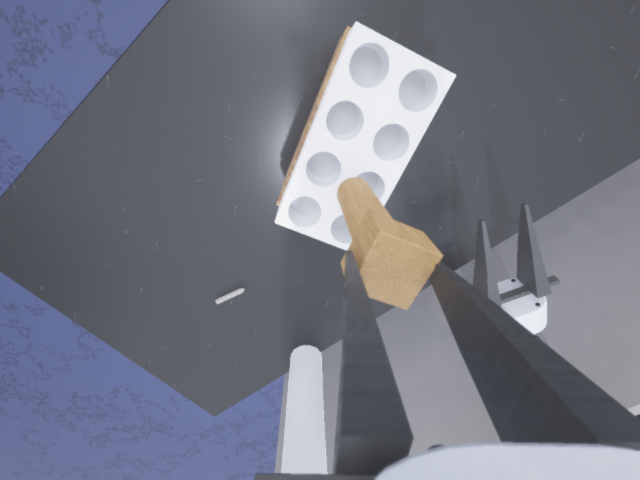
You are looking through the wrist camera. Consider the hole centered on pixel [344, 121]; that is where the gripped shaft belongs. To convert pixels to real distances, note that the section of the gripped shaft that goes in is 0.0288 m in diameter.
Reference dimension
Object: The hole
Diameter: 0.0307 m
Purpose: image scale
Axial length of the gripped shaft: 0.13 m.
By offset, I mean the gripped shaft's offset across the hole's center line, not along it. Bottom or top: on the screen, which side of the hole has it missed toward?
bottom
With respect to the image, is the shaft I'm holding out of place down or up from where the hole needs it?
down
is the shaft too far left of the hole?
no
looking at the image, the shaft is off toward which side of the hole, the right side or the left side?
the right side
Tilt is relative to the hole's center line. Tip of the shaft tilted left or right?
Left
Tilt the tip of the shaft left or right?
Right
